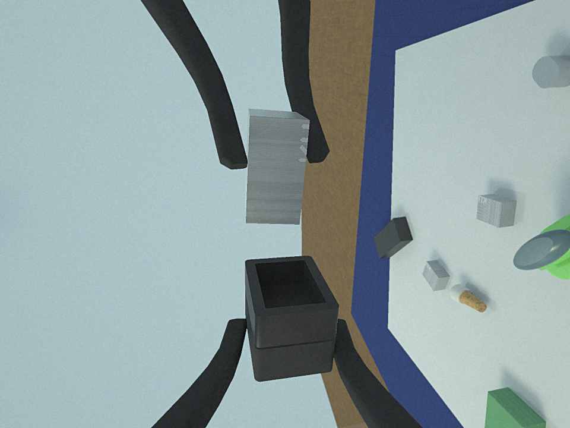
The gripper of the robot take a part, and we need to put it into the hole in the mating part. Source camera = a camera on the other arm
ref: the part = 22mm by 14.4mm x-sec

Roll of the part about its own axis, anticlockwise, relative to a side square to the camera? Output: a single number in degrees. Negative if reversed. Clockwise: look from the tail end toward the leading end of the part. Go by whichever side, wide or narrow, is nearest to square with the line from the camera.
5.6
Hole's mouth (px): (287, 281)
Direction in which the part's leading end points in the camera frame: [-0.08, 0.93, 0.35]

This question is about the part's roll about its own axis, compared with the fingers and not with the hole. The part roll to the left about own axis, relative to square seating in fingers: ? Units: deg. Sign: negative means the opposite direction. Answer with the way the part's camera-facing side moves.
19.8
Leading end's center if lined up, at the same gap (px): (290, 211)

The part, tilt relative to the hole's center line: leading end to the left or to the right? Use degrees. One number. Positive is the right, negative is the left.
-2.3

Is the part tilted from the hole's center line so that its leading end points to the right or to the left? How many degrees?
Left, 2.3°
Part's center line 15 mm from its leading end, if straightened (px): (270, 159)

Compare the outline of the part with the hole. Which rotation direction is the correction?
Counterclockwise
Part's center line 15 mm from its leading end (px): (273, 159)
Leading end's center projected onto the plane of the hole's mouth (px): (268, 279)
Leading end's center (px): (269, 209)
